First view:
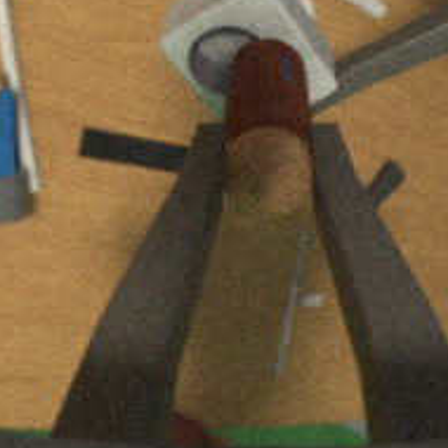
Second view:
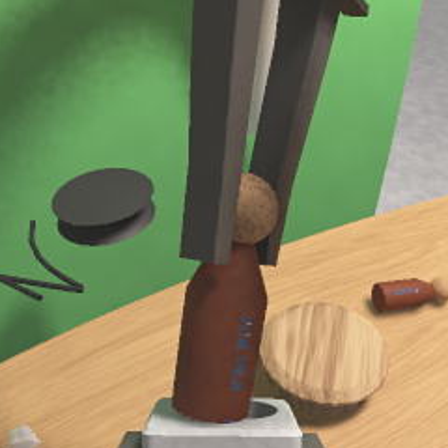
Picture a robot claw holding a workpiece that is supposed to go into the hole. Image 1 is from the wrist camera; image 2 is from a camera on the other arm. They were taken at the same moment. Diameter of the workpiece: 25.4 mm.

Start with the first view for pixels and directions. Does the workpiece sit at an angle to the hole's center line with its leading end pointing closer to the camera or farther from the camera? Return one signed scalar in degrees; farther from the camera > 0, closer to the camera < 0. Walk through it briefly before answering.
If it were straight, the workpiece would be seen about 31° from end-on
It's seen about 22° from end-on
Its tail end leans 31 - 22 = 9° closer to the camera, so its leading end points farther from the camera
=> 9
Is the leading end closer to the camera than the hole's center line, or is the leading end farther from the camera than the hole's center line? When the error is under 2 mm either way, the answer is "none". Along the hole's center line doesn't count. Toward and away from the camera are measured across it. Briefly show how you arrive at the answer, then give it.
The first view: leading end at [267, 73], hole at [228, 62]
The second view: leading end at [209, 409], hole at [238, 408]
Let g be the gap along the axis, d the offset away from the first view's camera, and s the offset to the right in the first view
s ≈ 12.9 mm
In the first view it looks 2.7 mm out along the axis: 0.5 g + 0.86 d - 0.05 s = 2.7
In the second view it looks -0.4 mm out along the axis: 0.97 g + 0.14 d - 0.21 s = -0.4
Solving: g = 2.0 mm, d = 2.7 mm
=> Farther
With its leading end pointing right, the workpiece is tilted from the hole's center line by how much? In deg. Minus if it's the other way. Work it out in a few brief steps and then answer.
Leading end at [267, 73]
50 mm back along its center line: [267, 145]
If it were straight, that would be at [268, 169]
The difference has a component of 1.7 px left
At about 3.73 px/mm, that's 1.7 / 3.73 = 0.5 mm
Its tail end leans asin(0.5 / 50) = 1° that way, so its leading end points right
=> 1
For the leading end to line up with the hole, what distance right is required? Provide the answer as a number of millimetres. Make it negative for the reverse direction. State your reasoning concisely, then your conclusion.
Leading end at [267, 73], hole at [228, 62]
Gap along the axis ≈ 2.0 mm
Pushed straight in, it lands at [267, 70]
Its miss has a component of 38.9 px right
Scale that way ≈ 3.02 px/mm
Offset = 38.9 / 3.02 = 12.9 mm
=> -12.9
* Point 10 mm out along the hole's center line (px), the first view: [227, 78]
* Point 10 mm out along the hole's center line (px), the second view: [239, 380]
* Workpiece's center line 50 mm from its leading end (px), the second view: [232, 255]
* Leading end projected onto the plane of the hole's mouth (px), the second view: [209, 415]
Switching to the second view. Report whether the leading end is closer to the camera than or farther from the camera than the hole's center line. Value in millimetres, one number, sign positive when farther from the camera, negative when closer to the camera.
-9.1
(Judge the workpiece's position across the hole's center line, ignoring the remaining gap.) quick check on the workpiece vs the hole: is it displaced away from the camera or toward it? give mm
toward the camera, 9.1 mm
